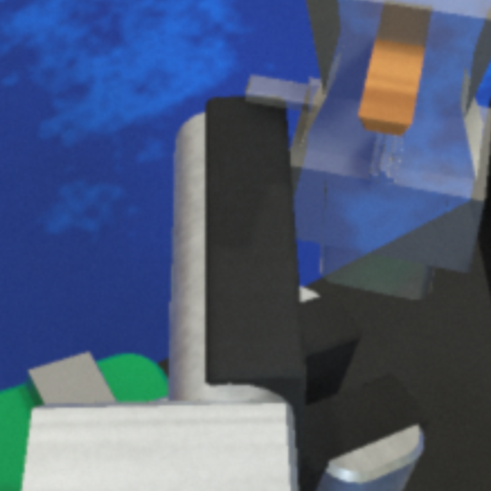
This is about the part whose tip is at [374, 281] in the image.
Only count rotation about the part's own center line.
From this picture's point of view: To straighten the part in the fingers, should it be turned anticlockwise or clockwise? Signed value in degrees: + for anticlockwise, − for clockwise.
15.2
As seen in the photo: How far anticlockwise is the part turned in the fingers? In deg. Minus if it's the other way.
-15.2
